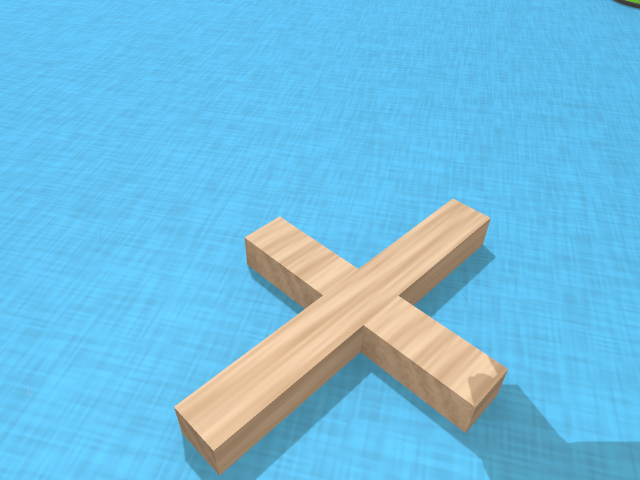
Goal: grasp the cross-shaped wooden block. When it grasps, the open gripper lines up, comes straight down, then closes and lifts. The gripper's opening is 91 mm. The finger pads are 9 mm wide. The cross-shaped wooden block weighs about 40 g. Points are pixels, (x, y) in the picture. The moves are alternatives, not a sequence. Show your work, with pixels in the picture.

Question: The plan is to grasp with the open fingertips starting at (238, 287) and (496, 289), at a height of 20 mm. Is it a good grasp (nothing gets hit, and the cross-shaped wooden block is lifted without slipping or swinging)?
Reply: Way in: clear.
Between the pads: nothing. They close 4 mm short of it.
Answer: No

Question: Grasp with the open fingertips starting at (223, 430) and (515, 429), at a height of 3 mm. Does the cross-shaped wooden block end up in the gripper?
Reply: Way in: a finger hits the cross-shaped wooden block at (189, 424).
Answer: No
